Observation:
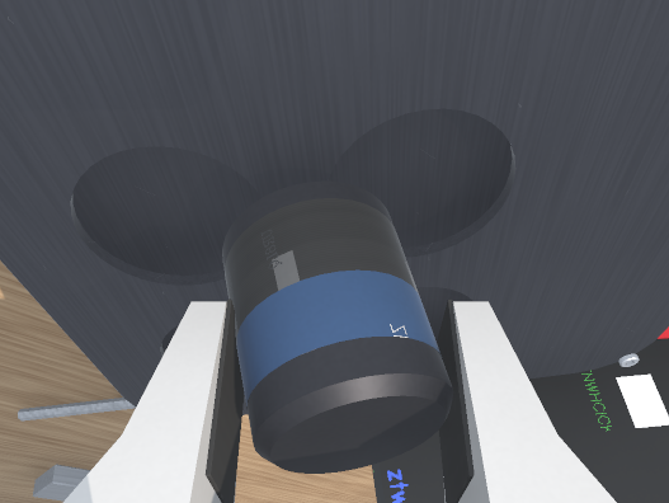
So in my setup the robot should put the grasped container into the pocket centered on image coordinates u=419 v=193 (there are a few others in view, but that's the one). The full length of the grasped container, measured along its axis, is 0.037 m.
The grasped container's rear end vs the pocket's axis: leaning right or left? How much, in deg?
right, 7°
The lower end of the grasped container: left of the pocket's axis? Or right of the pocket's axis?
left
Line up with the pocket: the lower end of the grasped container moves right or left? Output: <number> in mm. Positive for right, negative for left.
20.5
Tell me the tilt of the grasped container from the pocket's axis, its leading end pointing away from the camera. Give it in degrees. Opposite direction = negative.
-2
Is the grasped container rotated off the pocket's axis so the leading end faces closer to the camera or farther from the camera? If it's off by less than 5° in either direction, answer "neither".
neither
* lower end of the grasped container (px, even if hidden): [306, 239]
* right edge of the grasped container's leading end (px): [377, 219]
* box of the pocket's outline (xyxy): [325, 108, 515, 257]
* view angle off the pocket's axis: 45°
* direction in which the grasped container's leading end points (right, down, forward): [-0.22, -0.85, 0.47]
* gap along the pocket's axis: 8.3 mm
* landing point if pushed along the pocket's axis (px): [303, 204]
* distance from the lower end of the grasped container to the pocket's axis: 20.7 mm
